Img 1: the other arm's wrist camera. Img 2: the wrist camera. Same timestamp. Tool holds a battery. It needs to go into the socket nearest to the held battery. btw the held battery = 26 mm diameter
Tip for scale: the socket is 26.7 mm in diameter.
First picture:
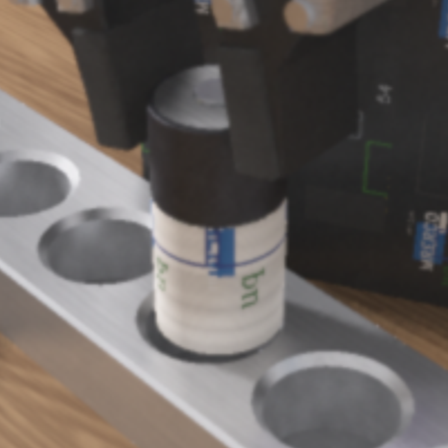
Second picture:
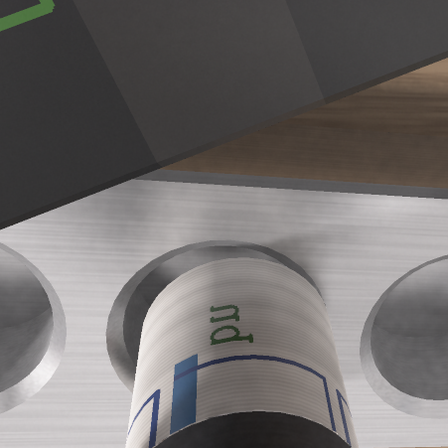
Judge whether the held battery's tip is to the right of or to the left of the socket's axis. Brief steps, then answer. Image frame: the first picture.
Tip at (219, 315), socket at (209, 317)
Gap along the axis ≈ 1.3 mm
Pushed straight in, it lands at (219, 320)
Its miss has a component of 10.0 px right
Scale that way ≈ 4.84 px/mm
Offset = 10.0 / 4.84 = 2.1 mm
Final answer: right
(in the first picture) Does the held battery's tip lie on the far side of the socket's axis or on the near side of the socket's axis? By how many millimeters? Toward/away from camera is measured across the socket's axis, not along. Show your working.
The first picture: tip at (219, 315), socket at (209, 317)
The second picture: tip at (237, 336), socket at (220, 335)
Let g be the gap along the axis, d the offset away from the first picture's camera, and s the offset to the right in the first picture
s ≈ 2.1 mm
In the first picture it looks 0.2 mm out along the axis: 0.79 g + 0.61 d = 0.2
In the second picture it looks 0.3 mm out along the axis: 0.59 g - 0.58 d - 0.56 s = 0.3
Solving: g = 1.2 mm, d = -1.3 mm
Final answer: near side, 1.3 mm
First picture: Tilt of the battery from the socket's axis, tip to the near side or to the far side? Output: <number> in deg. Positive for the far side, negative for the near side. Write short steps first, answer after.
Tip at (219, 315)
50 mm back along its center line: (218, 95)
If it were straight, that would be at (218, 95)
The difference has a component of 0.0 px to the far side
At about 2.69 px/mm, that's 0.0 / 2.69 = 0.0 mm
Its rear end leans asin(0.0 / 50) = 0° that way
Final answer: 0
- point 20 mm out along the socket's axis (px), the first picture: (208, 236)
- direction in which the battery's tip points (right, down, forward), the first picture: [0.05, 0.74, 0.67]
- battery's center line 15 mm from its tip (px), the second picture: (241, 410)
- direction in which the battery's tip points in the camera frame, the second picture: [-0.20, -0.39, 0.90]
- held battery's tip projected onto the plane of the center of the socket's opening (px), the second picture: (237, 331)
